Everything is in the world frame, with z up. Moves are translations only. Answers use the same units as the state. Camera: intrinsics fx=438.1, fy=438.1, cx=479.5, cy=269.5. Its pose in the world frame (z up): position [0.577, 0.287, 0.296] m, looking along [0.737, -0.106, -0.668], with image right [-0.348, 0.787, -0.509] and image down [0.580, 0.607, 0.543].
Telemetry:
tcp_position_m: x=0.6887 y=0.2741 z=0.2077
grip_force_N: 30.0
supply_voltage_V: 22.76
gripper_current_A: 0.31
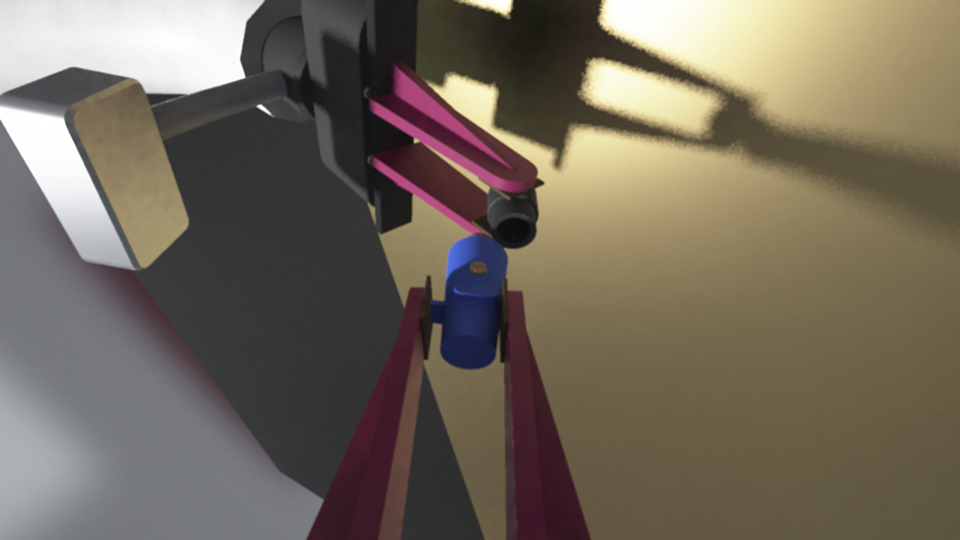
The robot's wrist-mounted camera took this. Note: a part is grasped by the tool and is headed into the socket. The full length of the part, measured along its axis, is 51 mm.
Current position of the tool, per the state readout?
x=0.6887 y=0.2741 z=0.2077
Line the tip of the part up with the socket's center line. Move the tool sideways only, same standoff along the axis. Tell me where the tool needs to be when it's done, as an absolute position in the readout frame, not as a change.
x=0.6803 y=0.2828 z=0.2017
